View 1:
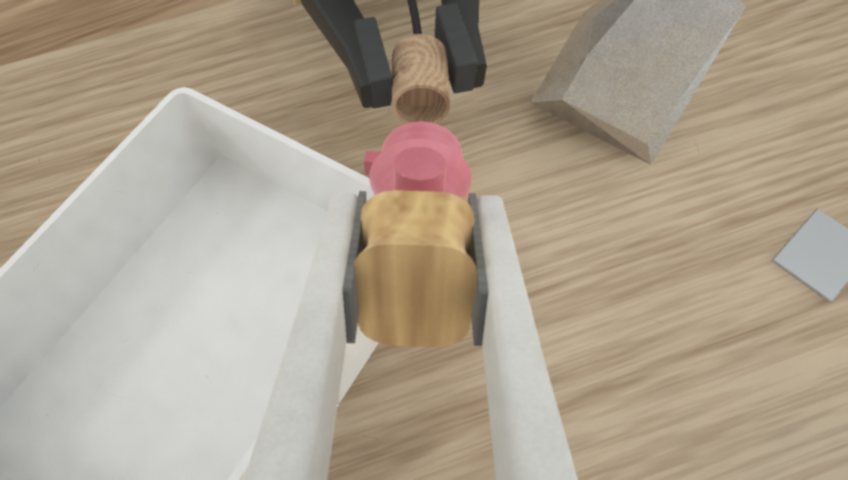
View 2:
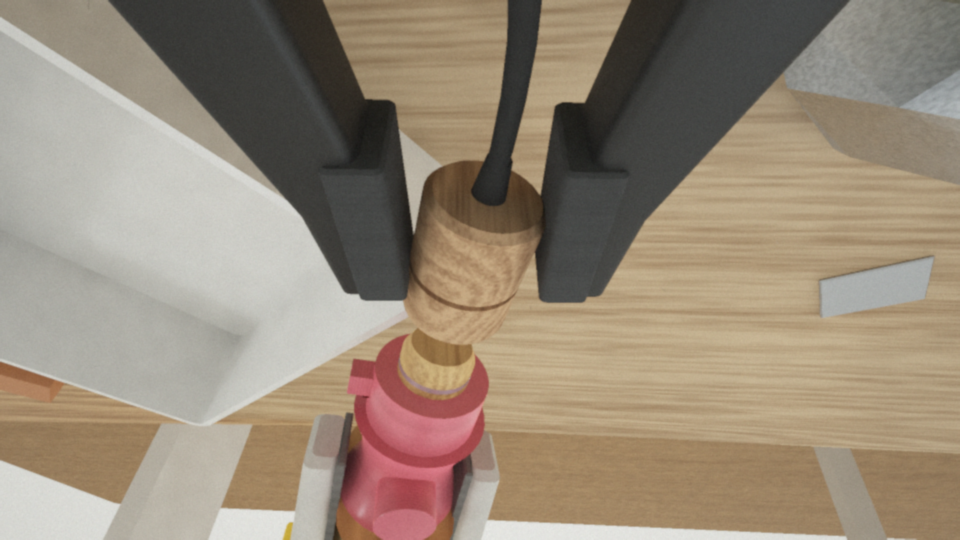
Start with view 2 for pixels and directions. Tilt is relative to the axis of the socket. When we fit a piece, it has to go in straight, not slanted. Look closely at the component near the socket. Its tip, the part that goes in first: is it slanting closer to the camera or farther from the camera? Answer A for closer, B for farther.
B
